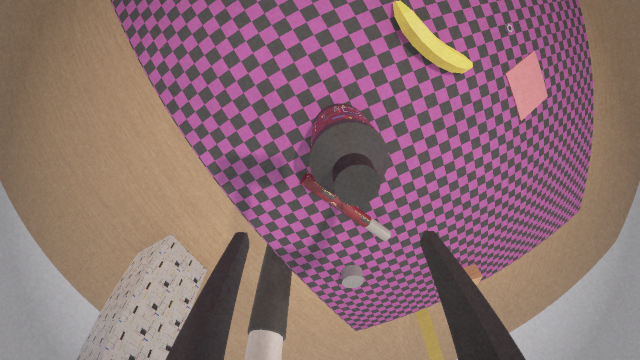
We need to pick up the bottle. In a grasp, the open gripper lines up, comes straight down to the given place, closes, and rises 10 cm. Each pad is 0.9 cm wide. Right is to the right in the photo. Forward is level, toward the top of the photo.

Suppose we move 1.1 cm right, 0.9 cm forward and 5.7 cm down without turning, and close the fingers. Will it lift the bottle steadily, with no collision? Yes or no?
Yes

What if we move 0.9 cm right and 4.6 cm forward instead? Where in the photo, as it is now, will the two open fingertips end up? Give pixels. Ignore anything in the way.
[251, 147] and [460, 152]

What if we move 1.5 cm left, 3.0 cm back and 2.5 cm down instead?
[244, 244] and [376, 246]
